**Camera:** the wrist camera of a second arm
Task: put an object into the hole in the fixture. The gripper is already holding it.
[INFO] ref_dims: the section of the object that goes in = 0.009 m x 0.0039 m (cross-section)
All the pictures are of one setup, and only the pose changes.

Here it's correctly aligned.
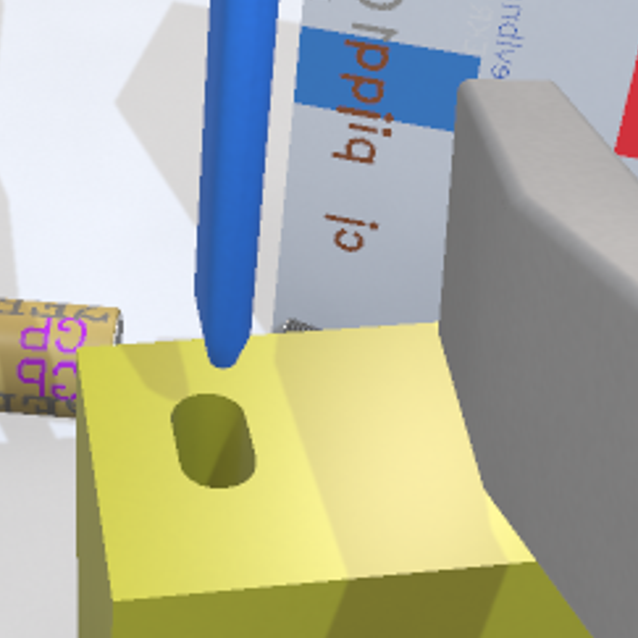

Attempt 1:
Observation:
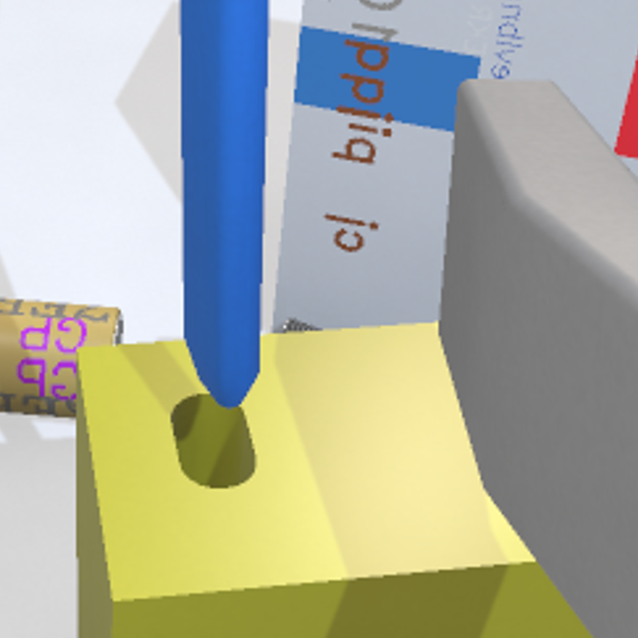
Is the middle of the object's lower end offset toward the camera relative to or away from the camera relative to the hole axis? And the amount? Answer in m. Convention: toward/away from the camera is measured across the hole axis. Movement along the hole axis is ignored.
Toward, 0.0014 m
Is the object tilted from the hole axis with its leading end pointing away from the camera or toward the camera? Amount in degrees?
0°
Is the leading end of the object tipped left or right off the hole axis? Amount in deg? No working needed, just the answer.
Right, 3°

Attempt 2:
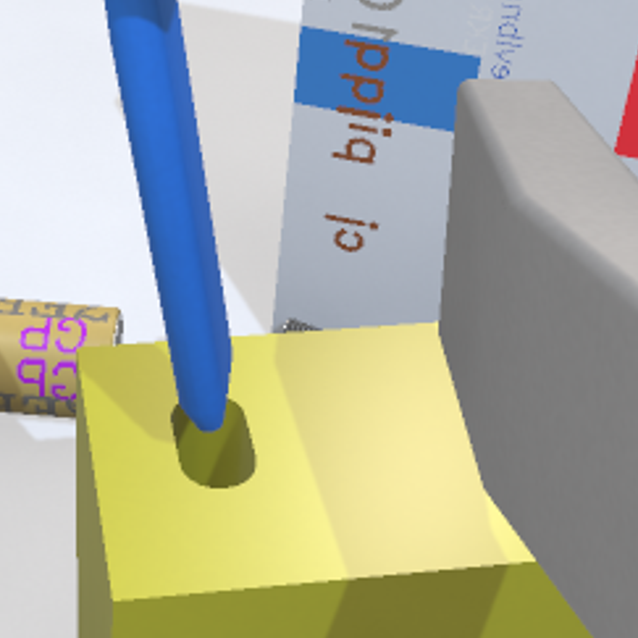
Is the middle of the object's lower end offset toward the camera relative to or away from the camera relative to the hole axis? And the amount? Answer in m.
Toward, 0.0019 m
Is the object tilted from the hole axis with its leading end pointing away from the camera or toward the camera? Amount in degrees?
Away, 3°
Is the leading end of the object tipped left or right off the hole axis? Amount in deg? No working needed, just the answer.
Right, 10°
